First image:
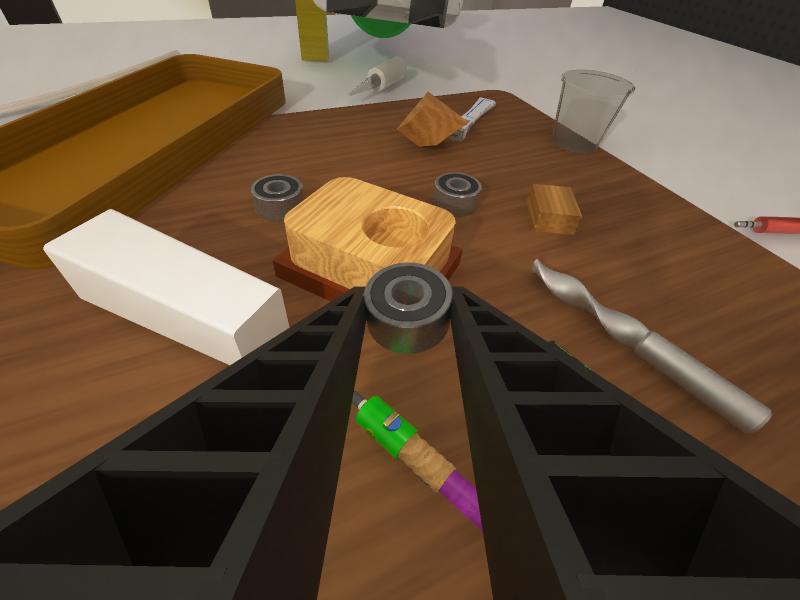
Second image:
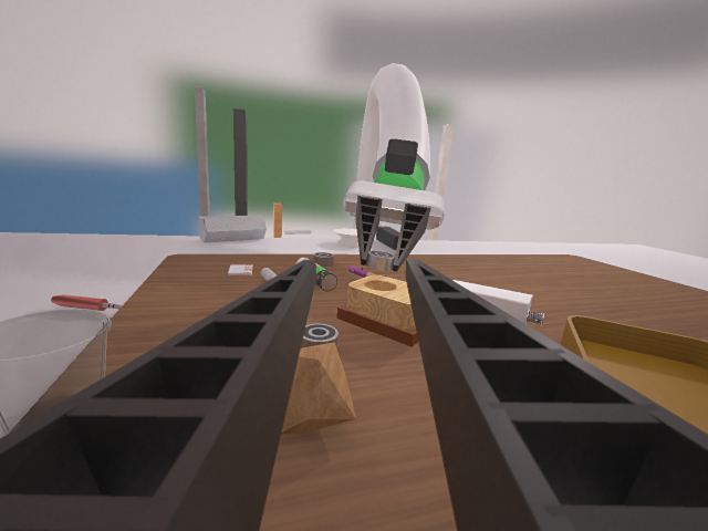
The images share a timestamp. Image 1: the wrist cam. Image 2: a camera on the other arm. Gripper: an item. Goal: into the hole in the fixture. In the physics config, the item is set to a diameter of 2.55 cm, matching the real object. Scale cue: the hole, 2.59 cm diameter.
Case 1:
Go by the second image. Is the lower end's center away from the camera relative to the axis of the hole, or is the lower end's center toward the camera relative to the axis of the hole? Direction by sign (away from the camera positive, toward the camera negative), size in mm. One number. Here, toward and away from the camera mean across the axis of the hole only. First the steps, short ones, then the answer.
The second image: lower end at (379, 266), hole at (380, 285)
The first image: lower end at (408, 319), hole at (395, 225)
Let g be the gap along the axis, d the offset away from the second image's camera, and s the offset to the right in the second image
s ≈ -2.3 mm
In the second image it looks 17.0 mm out along the axis: 0.95 g + 0.31 d = 17.0
In the first image it looks -28.2 mm out along the axis: 0.81 g - 0.59 d - 0.04 s = -28.2
Solving: g = 1.6 mm, d = 50.1 mm
=> +50.1
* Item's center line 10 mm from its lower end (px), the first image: (408, 297)
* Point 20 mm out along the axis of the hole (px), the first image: (398, 180)
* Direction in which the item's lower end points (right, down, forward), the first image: [0.02, 0.68, 0.74]
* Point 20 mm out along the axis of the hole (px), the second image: (382, 260)
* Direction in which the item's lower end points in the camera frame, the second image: [-0.16, 0.96, 0.25]
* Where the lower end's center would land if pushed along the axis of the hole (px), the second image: (379, 268)
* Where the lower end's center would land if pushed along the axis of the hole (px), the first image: (407, 322)
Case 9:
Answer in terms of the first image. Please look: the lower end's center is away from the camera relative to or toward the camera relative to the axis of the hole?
Toward
